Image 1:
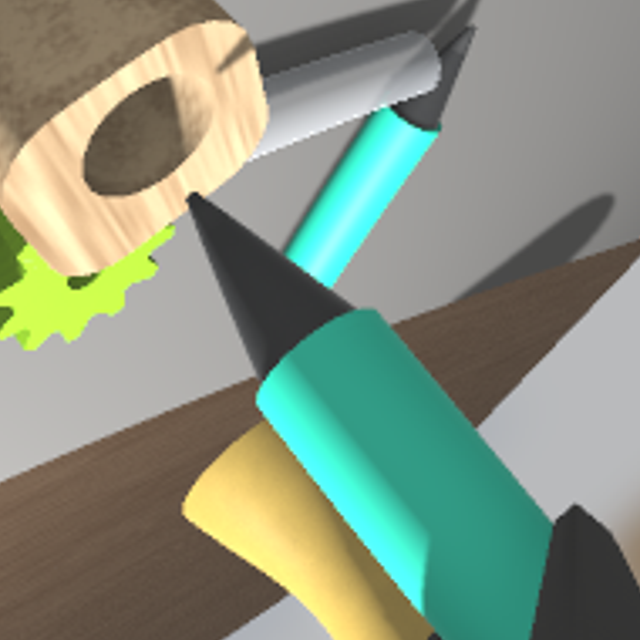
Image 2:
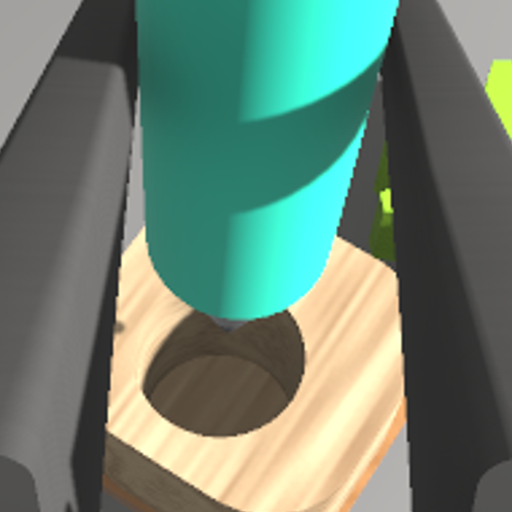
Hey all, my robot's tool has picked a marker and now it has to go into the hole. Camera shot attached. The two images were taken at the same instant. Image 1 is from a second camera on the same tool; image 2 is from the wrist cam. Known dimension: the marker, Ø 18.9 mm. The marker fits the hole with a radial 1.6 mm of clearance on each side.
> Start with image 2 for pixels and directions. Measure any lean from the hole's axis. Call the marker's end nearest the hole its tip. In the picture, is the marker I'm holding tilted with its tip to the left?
Yes
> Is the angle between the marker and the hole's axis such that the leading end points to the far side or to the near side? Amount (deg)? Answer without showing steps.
far side, 1°
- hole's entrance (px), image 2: (219, 356)
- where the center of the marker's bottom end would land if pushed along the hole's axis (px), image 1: (147, 143)
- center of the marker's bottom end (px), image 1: (191, 196)
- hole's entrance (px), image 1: (150, 137)
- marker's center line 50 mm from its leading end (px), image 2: (248, 146)
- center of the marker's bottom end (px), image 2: (228, 325)
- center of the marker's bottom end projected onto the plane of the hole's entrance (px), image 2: (227, 355)
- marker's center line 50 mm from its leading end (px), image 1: (418, 484)
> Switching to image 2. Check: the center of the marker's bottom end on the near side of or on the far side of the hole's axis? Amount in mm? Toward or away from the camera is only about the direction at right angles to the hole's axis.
far side, 0.1 mm
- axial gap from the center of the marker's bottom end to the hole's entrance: 11.8 mm
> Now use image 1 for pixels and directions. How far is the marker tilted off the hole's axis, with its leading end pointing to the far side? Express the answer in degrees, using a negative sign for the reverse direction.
0
